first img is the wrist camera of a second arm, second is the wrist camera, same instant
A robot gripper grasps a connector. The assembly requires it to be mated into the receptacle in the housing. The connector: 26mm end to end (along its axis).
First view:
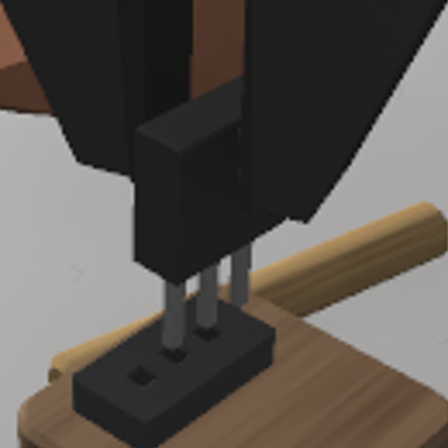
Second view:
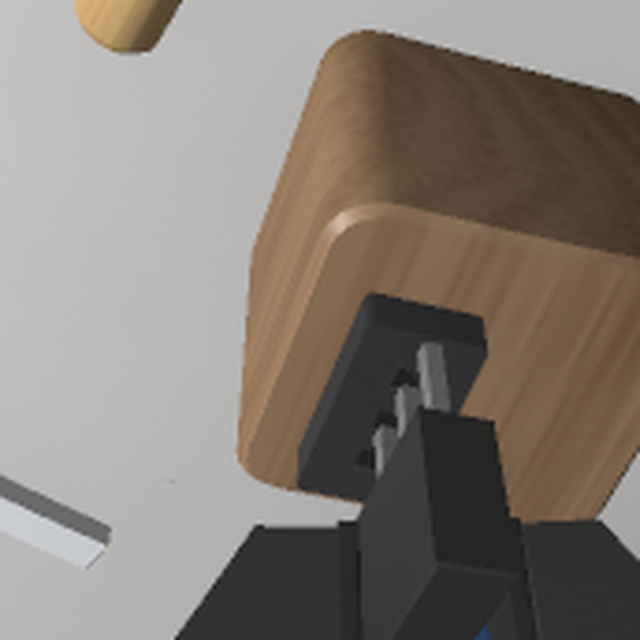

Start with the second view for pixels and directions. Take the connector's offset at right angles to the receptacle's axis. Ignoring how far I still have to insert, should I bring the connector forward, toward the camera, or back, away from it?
I should bring it back.
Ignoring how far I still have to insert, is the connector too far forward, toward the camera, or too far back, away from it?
It's too far forward.
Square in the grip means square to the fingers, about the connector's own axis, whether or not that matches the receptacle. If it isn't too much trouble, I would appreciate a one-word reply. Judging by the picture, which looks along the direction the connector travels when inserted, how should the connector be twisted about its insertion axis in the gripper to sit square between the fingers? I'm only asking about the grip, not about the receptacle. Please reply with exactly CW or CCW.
CCW
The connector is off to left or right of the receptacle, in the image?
Right
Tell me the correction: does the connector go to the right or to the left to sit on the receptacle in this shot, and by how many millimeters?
To the left, 2 millimeters
